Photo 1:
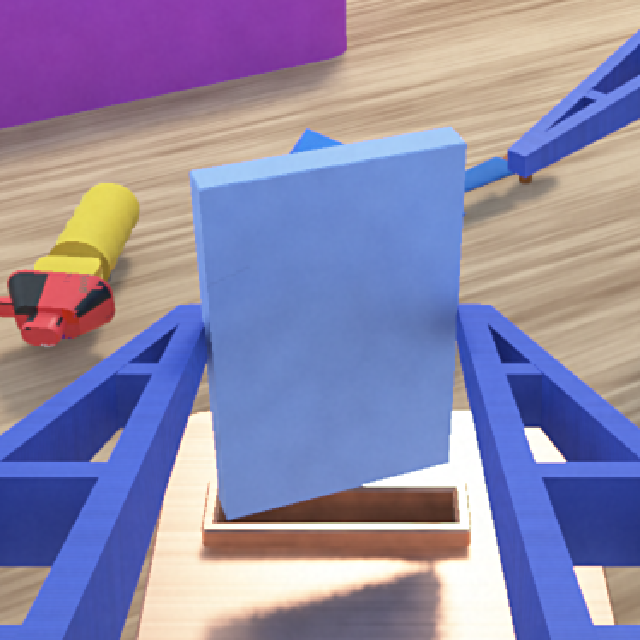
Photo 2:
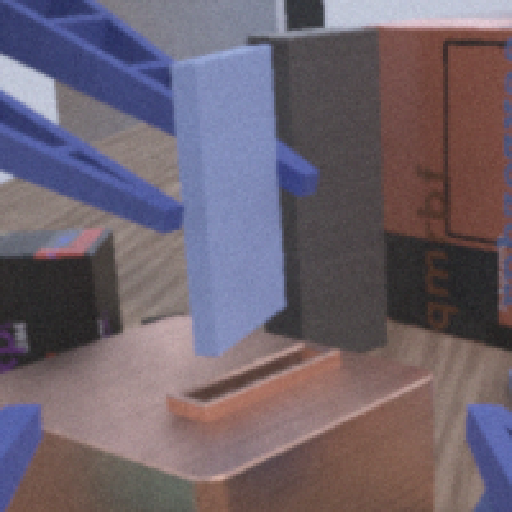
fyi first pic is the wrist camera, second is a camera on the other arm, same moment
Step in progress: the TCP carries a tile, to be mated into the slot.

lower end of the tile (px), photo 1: (336, 481)
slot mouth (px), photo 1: (337, 504)
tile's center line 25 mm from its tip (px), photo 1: (333, 348)
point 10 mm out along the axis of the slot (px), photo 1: (336, 456)
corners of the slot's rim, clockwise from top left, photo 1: (221, 488), (453, 488), (456, 520), (217, 520)
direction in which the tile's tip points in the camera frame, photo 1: [0.00, 0.83, 0.56]
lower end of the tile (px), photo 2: (242, 330)
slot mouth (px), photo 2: (256, 370)
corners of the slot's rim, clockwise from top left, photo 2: (180, 393), (303, 344), (327, 349), (205, 400)
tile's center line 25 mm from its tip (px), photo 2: (234, 210)
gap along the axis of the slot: 8.2 mm
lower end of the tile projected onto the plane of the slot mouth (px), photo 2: (244, 367)
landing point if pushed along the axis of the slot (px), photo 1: (336, 519)
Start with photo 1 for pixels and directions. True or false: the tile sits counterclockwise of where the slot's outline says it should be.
True.
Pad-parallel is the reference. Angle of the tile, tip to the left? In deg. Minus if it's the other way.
0
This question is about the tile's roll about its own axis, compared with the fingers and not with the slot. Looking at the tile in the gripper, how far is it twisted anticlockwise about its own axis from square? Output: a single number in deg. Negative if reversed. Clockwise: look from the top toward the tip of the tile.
20
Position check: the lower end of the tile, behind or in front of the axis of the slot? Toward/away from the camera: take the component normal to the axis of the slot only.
in front
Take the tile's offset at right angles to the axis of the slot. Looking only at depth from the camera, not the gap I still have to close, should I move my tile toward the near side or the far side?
Toward the far side.
